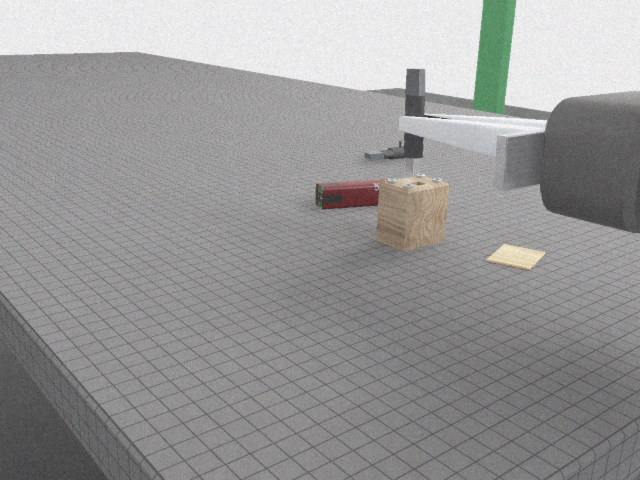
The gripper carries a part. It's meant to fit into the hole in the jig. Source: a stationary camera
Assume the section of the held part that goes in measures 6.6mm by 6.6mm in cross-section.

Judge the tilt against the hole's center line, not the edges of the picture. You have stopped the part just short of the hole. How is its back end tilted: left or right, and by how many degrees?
Left, 2.4°
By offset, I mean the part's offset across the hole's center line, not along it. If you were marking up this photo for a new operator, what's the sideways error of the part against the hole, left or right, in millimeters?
Left, 4 mm
